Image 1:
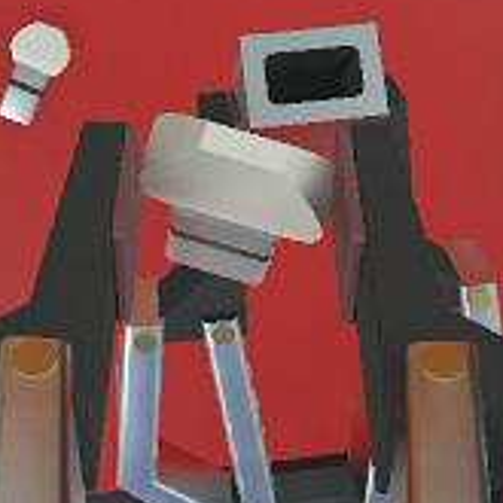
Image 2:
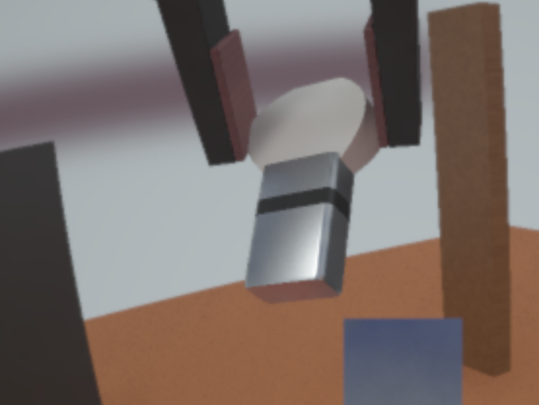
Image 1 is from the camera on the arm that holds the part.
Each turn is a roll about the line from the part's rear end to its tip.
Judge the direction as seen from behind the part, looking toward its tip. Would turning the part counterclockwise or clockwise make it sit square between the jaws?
counterclockwise
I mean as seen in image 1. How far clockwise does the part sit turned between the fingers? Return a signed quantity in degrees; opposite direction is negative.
15.6
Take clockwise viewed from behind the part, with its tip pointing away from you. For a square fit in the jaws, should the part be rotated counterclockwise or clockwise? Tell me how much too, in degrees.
counterclockwise, 15.6°
